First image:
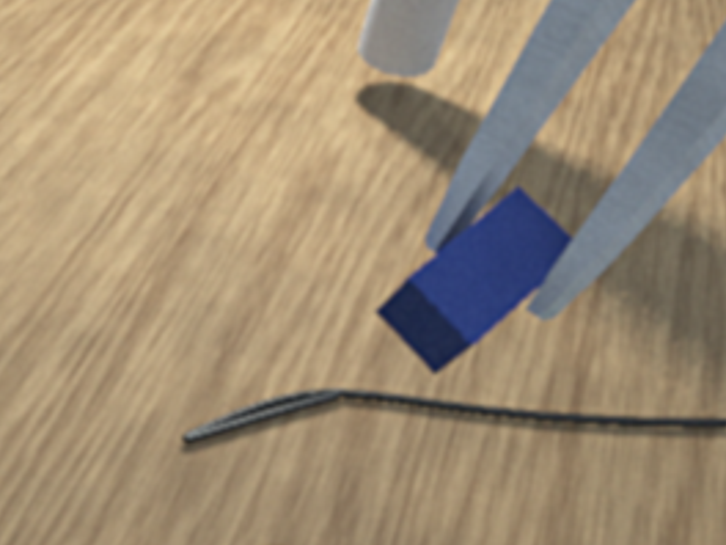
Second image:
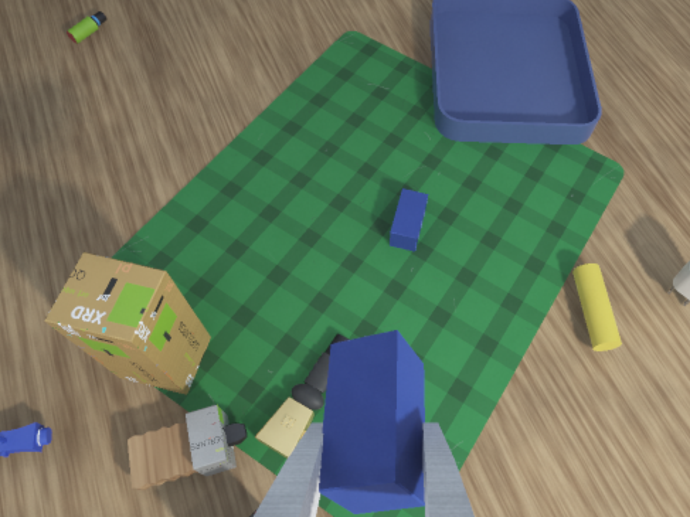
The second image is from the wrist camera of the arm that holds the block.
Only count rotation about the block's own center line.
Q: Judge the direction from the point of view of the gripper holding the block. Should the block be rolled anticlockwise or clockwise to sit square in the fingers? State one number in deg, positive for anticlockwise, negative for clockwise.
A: -22
